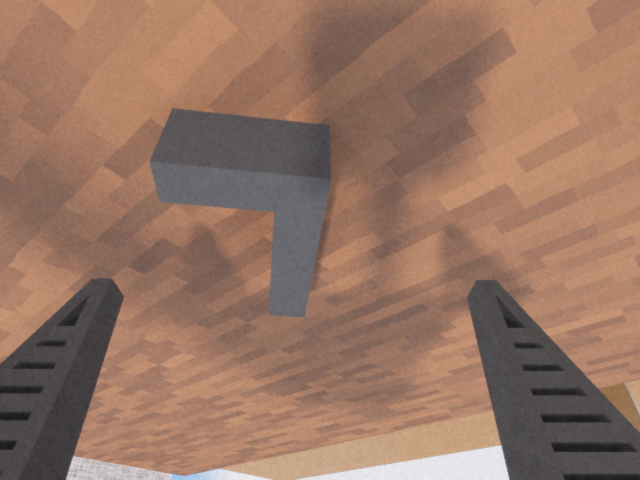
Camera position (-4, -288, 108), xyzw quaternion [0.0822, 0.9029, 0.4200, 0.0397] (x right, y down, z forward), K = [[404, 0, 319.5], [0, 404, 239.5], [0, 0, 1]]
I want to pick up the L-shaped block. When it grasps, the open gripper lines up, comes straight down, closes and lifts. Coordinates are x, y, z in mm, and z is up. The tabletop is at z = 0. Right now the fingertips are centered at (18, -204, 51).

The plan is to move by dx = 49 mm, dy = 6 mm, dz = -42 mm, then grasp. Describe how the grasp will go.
A finger hits the L-shaped block on the way in.

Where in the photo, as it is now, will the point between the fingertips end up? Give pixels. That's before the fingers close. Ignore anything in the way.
(168, 210)

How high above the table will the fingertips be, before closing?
9 mm

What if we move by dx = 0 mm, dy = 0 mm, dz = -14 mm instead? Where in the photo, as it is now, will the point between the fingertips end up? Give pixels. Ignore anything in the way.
(297, 247)

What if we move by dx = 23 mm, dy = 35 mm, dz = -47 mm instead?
(262, 243)

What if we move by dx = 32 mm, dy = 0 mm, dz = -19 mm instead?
(190, 245)

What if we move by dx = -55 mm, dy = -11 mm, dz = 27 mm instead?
(585, 353)

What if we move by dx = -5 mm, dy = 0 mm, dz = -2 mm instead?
(316, 279)
